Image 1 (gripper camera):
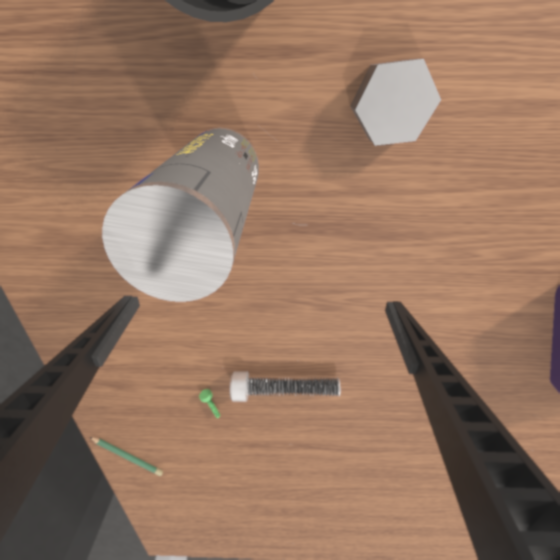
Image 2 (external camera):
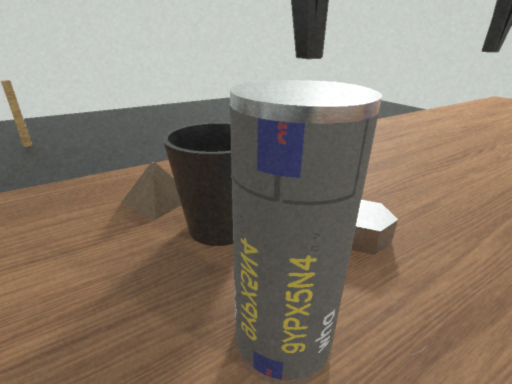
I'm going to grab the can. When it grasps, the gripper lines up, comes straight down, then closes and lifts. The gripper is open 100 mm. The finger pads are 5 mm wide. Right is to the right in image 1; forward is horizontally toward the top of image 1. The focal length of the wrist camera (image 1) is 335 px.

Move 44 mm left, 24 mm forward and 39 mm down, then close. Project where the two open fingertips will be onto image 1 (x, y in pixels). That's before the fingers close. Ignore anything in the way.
[66, 209] and [278, 212]

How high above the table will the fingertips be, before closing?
108 mm

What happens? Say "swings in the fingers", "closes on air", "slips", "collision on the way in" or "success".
success
